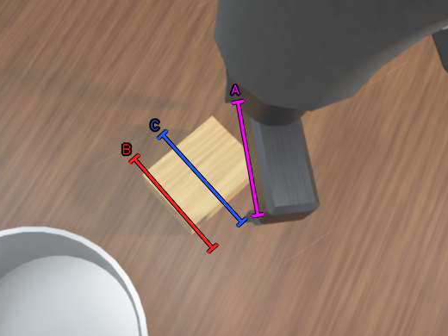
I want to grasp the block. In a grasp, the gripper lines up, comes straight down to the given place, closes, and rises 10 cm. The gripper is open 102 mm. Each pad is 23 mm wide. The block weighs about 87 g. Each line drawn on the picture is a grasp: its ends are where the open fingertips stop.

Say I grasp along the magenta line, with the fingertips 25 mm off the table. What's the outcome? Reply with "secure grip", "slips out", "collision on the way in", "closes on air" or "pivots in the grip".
slips out
